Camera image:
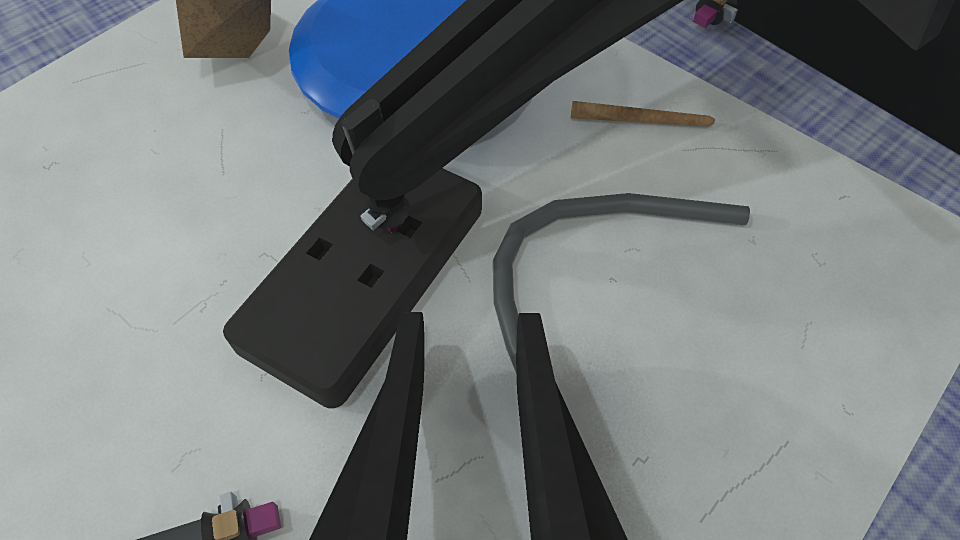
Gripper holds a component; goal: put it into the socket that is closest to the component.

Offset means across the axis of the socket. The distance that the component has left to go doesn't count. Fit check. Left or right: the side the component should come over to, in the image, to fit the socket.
Right

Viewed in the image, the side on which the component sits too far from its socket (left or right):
Left

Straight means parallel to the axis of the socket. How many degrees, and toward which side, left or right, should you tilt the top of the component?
3 degrees, right

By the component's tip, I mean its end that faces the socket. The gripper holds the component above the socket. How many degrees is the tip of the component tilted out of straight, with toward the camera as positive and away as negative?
-7°

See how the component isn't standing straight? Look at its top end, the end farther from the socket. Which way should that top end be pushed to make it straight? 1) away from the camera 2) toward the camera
1

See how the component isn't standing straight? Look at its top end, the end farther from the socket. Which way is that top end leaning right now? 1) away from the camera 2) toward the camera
2

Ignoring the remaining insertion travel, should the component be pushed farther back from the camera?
No.

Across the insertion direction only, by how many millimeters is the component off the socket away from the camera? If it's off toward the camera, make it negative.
+2 mm

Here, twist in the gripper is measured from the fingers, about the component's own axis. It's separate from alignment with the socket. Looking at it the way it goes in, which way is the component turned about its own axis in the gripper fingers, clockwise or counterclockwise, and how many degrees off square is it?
15° counterclockwise

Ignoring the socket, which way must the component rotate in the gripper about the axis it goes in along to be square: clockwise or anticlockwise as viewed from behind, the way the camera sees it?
clockwise

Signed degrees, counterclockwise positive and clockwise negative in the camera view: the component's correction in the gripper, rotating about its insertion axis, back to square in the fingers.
-15°

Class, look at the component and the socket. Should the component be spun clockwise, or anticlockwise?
anticlockwise

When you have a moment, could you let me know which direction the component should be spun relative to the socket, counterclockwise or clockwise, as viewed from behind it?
Counterclockwise
